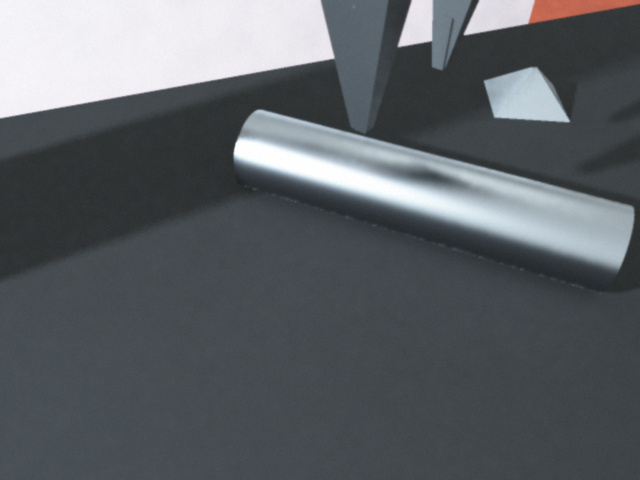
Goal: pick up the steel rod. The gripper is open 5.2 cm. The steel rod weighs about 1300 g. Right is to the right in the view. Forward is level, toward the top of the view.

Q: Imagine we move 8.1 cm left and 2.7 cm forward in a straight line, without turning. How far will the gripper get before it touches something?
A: All the way
